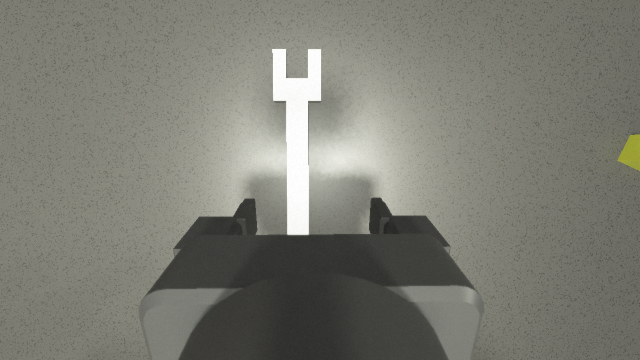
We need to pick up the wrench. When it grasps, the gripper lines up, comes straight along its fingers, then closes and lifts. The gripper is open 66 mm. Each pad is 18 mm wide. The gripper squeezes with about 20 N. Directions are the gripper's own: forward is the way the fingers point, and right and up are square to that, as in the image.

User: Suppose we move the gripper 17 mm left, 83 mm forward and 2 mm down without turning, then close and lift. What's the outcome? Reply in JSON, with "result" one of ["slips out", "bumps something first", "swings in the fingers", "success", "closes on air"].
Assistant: {"result": "closes on air"}
